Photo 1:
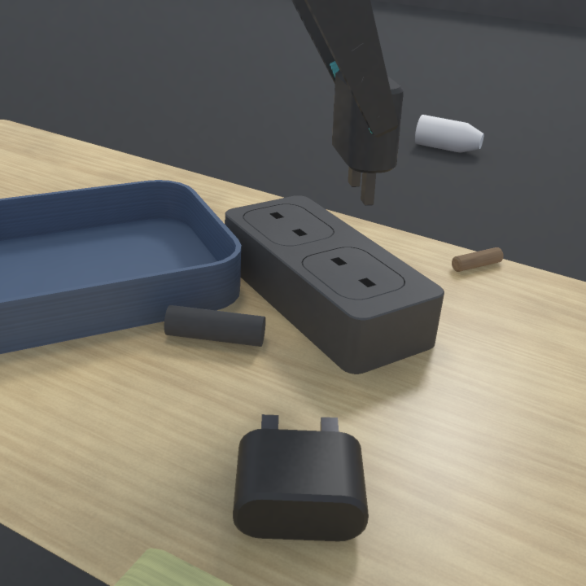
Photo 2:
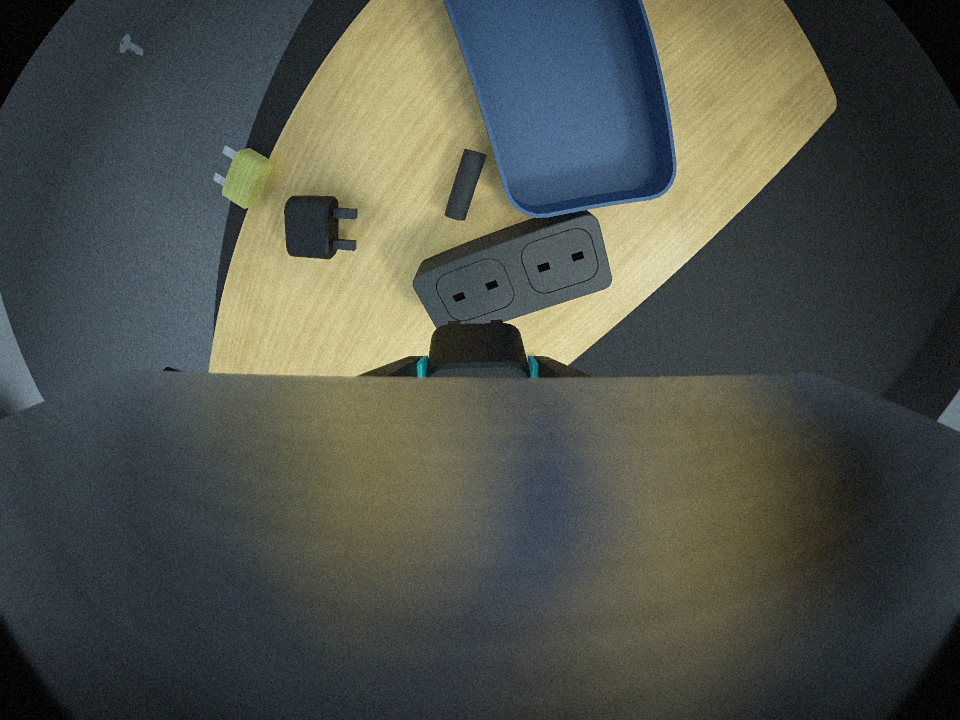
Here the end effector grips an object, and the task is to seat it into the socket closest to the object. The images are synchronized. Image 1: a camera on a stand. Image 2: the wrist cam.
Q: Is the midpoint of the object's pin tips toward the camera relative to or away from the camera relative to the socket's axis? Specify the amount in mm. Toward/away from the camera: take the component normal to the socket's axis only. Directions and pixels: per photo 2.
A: toward, 0.2 mm

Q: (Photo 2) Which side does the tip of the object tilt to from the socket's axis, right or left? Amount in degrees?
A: left, 3°

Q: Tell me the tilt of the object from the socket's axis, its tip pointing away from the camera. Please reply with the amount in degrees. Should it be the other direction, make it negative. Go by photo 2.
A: 1

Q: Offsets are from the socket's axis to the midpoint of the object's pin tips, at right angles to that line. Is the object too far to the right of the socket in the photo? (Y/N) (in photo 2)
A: Y

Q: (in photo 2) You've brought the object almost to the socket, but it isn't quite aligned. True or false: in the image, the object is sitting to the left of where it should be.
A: False

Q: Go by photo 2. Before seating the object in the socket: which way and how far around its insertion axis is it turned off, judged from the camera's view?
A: clockwise 22°

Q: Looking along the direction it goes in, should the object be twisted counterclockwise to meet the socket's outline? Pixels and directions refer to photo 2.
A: Yes.
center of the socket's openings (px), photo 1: (352,271)
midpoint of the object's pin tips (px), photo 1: (360,193)
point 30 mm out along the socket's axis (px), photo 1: (359,211)
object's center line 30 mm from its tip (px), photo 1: (365,125)
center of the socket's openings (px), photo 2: (475,291)
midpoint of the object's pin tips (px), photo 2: (475,323)
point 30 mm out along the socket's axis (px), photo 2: (473,315)
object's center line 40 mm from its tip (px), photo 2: (477,370)
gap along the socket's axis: 38.1 mm
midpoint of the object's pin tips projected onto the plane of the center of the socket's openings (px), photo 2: (476,290)
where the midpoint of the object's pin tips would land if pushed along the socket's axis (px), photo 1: (351,270)

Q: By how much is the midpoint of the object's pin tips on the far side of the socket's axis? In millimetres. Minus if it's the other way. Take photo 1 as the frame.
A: 0.9
